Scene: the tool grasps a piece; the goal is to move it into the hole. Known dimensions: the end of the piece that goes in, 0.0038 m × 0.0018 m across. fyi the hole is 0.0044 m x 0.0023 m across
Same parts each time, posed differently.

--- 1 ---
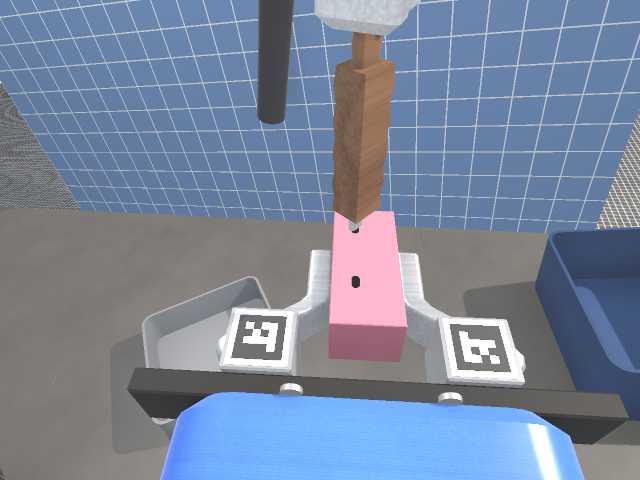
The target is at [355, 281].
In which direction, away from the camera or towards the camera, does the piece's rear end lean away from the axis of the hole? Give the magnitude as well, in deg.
0 degrees
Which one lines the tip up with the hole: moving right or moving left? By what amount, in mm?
right, 1.1 mm
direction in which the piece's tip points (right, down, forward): [0.02, 0.75, 0.67]
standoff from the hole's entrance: 21.9 mm

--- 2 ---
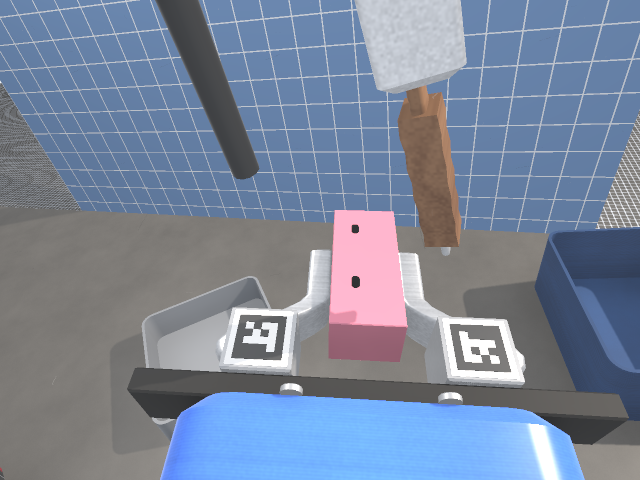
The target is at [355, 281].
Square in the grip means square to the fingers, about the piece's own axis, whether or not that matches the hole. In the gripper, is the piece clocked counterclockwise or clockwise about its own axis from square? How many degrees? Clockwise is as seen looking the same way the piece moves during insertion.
clockwise, 14 degrees
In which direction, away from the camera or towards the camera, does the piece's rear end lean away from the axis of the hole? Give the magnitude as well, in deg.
towards, 5 degrees
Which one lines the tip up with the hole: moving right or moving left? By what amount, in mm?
left, 20.3 mm
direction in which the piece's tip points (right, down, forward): [0.33, 0.70, 0.63]
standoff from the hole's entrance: 17.8 mm

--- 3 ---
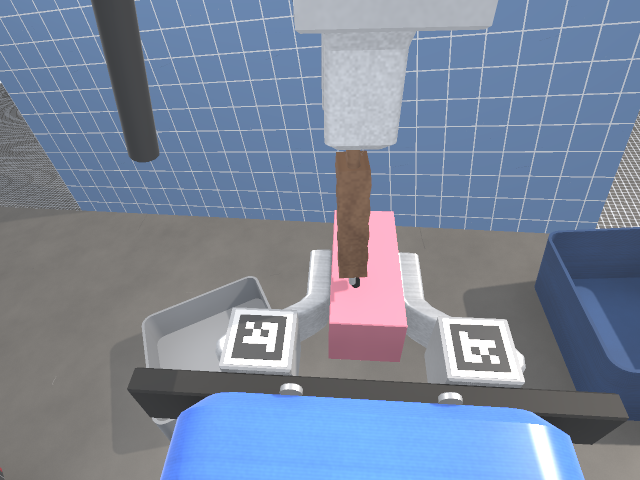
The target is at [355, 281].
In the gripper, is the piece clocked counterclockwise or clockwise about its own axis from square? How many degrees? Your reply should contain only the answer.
0 degrees
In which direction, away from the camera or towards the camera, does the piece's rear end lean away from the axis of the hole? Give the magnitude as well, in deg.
0 degrees
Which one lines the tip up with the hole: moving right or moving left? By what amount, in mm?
right, 1.0 mm
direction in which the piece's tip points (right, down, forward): [0.06, 0.75, 0.66]
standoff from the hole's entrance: 1.5 mm
